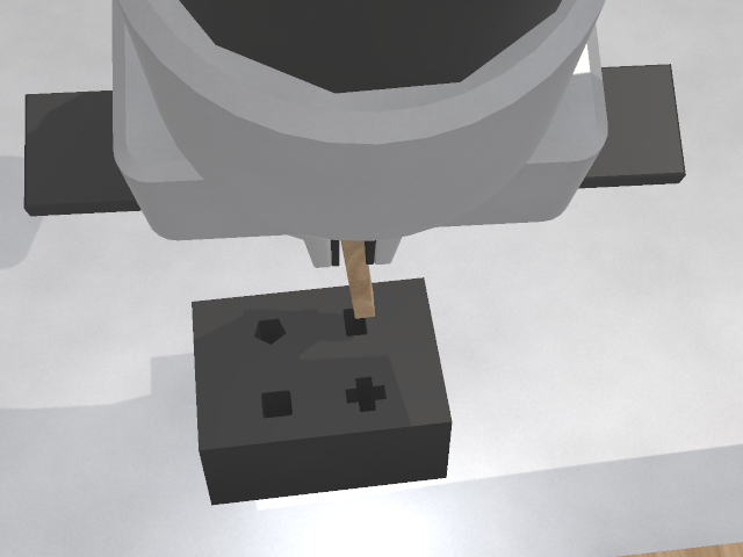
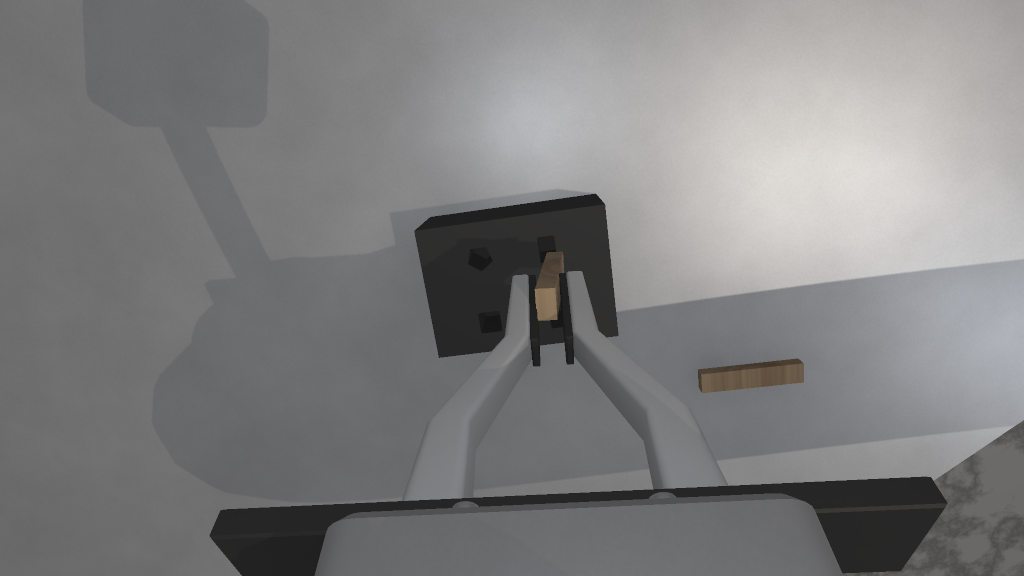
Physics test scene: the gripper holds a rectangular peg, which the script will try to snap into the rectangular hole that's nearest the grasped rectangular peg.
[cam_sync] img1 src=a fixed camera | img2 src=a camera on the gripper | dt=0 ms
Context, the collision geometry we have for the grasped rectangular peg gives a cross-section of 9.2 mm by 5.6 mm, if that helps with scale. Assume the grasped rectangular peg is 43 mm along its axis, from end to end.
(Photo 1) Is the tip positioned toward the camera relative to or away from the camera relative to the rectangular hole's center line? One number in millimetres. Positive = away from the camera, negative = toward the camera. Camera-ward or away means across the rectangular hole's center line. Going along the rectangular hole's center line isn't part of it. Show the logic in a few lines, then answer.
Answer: Photo 1: tip at (364, 304), rectangular hole at (355, 321)
Photo 2: tip at (555, 264), rectangular hole at (547, 249)
Let g be the gap along the axis, d the offset away from photo 1's camera, and s the offset to the right in photo 1
s ≈ 2.6 mm
In photo 1 it looks 4.8 mm out along the axis: 0.58 g + 0.82 d - 0.01 s = 4.8
In photo 2 it looks 5.5 mm out along the axis: 0.21 g - 0.98 d + 0.06 s = 5.5
Solving: g = 12.3 mm, d = -2.8 mm
Answer: -2.8
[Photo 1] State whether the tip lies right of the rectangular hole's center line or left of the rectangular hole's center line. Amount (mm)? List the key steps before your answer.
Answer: Tip at (364, 304), rectangular hole at (355, 321)
Gap along the axis ≈ 12.4 mm
Pushed straight in, it lands at (364, 329)
Its miss has a component of 9.1 px right
Scale that way ≈ 3.44 px/mm
Offset = 9.1 / 3.44 = 2.6 mm
Answer: right, 2.6 mm
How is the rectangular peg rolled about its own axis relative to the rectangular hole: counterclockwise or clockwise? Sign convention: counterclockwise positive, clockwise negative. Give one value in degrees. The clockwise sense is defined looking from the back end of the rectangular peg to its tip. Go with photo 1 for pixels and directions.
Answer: -4
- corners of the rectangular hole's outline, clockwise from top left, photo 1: (342, 309), (363, 307), (367, 334), (346, 336)
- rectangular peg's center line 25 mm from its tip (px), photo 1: (354, 250)
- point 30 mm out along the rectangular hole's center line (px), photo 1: (353, 258)
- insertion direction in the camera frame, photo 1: [0.00, 0.60, 0.80]
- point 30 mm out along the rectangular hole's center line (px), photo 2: (548, 269)
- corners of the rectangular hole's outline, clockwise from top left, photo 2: (536, 237), (554, 235), (557, 261), (540, 263)
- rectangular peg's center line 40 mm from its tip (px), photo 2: (546, 300)
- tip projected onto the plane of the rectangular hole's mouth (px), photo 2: (554, 256)
